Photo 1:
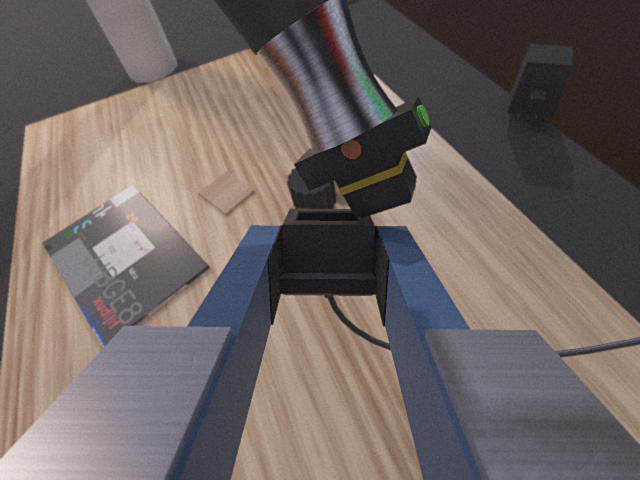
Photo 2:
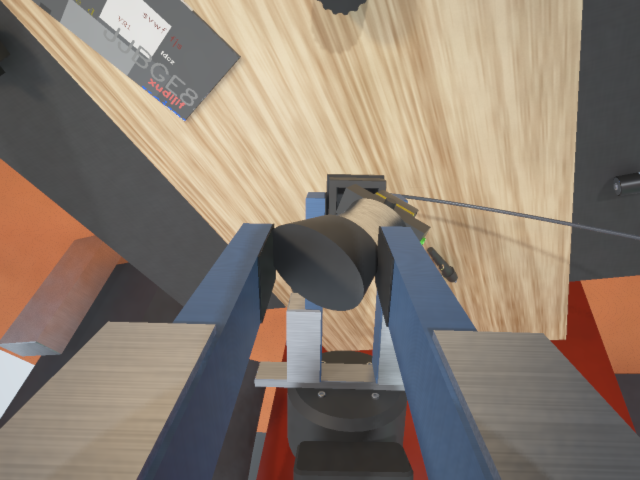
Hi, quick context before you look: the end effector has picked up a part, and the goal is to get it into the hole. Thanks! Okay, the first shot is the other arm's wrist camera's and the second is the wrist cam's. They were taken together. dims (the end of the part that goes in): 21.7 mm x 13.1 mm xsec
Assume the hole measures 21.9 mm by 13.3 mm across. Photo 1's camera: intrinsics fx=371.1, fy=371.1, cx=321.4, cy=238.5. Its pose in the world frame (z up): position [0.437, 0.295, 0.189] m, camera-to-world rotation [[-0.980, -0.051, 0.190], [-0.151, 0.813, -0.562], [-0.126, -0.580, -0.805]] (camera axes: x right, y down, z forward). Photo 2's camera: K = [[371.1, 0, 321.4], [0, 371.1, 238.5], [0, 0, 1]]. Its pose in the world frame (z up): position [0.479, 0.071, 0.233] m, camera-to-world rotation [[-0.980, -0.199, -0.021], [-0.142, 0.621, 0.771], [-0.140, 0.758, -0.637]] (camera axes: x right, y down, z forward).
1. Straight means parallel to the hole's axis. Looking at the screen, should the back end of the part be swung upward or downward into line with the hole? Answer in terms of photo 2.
upward
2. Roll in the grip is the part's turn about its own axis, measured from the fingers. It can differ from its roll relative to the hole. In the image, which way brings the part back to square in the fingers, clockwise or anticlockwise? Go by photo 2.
anticlockwise
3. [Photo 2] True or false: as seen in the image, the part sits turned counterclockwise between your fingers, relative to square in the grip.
False
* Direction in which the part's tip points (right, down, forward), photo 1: [0.49, 0.79, 0.36]
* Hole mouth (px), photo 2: (357, 200)
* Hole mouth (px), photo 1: (328, 215)
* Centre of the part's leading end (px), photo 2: (397, 208)
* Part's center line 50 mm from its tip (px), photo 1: (318, 64)
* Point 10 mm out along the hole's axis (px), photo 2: (358, 203)
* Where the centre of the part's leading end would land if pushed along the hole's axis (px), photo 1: (387, 218)
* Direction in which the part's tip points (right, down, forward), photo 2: [0.50, -0.30, 0.81]
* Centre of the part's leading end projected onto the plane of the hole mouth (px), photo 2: (395, 207)
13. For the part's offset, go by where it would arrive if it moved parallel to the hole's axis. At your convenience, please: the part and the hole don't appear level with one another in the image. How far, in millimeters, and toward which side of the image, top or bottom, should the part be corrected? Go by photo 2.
Toward the top, 3.5 mm
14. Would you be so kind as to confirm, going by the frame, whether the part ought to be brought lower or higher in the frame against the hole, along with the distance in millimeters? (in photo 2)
Higher, 3.5 mm
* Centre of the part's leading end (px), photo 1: (388, 202)
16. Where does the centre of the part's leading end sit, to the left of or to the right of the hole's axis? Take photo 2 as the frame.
Right
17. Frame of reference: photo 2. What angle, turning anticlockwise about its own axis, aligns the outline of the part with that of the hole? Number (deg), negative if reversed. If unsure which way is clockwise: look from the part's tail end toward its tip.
23.2
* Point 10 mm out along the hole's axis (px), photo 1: (328, 188)
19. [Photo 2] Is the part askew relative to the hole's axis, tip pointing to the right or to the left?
Right
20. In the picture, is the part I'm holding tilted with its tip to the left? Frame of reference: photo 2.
No
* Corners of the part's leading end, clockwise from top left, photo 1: (369, 203), (415, 187), (410, 202), (361, 218)
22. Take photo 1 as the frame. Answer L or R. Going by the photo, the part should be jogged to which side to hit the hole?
L
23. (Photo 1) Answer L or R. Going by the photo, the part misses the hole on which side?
R
